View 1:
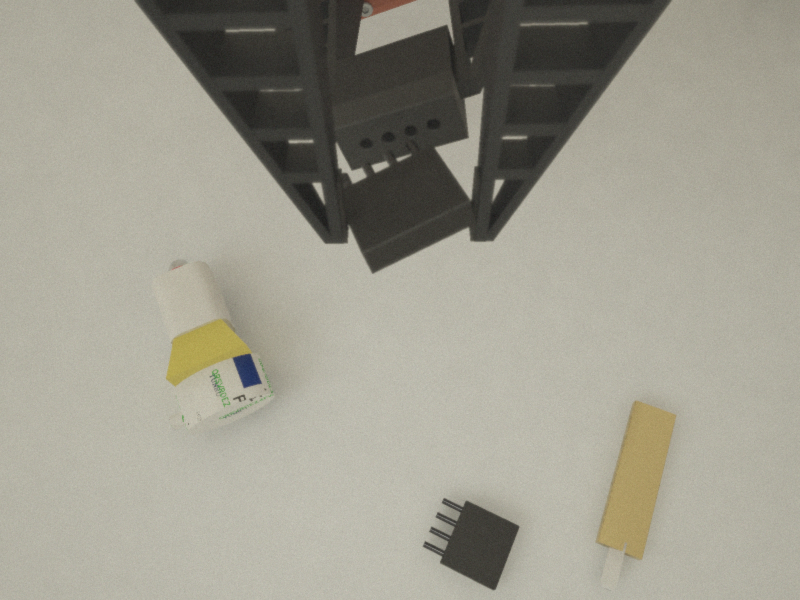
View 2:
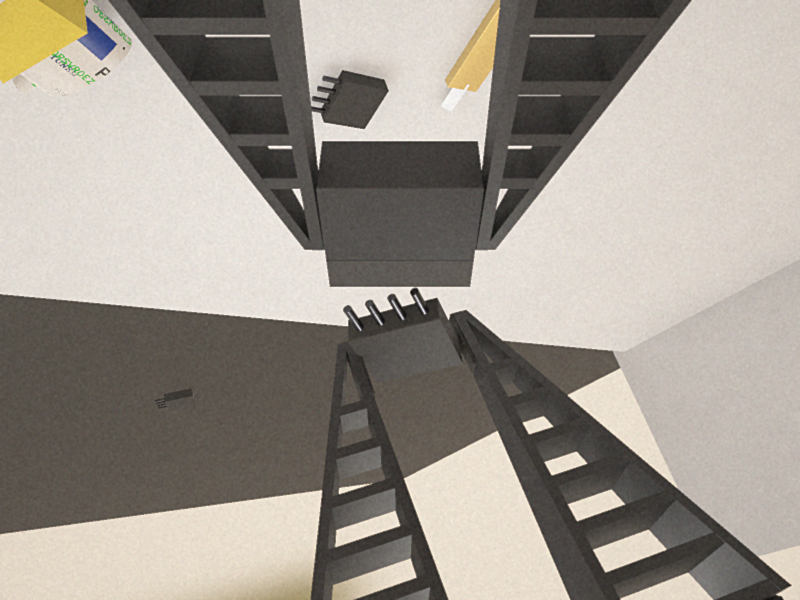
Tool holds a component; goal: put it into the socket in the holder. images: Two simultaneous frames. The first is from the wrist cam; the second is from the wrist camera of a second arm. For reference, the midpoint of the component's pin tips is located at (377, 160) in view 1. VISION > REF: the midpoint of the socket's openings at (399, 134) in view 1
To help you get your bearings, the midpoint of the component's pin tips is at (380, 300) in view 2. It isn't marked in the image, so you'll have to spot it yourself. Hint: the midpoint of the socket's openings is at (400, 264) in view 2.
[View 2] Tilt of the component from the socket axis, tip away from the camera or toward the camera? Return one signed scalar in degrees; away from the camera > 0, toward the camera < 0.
1
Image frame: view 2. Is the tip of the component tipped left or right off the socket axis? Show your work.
Tip at (380, 300)
20 mm back along its center line: (410, 349)
If it were straight, that would be at (382, 352)
The difference has a component of 28.7 px right
At about 4.24 px/mm, that's 28.7 / 4.24 = 6.8 mm
Its back end leans asin(6.8 / 20) = 20° that way, so its tip points left
So: left
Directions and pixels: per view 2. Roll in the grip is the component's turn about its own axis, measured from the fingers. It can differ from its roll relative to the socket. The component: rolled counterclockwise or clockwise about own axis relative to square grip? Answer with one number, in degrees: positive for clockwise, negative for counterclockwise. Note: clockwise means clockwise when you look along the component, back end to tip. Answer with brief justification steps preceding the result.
Across its tip, its midline runs from (343, 309) to (418, 290)
Square in the fingers, that would run from (344, 318) to (415, 281)
So it's rolled about 17° counterclockwise
So: -17
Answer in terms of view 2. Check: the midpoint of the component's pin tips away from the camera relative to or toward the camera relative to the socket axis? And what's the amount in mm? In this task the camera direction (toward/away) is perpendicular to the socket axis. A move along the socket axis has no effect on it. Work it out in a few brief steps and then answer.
View 2: tip at (380, 300), socket at (400, 264)
View 1: tip at (377, 160), socket at (399, 134)
Let g be the gap along the axis, d the offset away from view 2's camera, and s the offset to the right in view 2
s ≈ -4.2 mm
In view 2 it looks 7.5 mm out along the axis: 0.66 g - 0.75 d - 0.02 s = 7.5
In view 1 it looks 5.0 mm out along the axis: 0.62 g + 0.75 d - 0.24 s = 5.0
Solving: g = 8.9 mm, d = -2.0 mm
So: toward, 2.0 mm
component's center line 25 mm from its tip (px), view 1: (418, 234)
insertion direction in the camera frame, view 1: [0.00, -0.80, 0.60]
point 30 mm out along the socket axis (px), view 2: (400, 347)
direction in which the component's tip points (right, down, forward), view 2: [-0.34, -0.59, -0.74]
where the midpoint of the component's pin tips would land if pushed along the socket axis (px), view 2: (379, 272)
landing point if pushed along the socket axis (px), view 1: (377, 132)
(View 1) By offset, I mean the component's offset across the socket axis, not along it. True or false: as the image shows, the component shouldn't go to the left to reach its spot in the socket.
True
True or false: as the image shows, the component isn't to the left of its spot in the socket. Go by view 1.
False
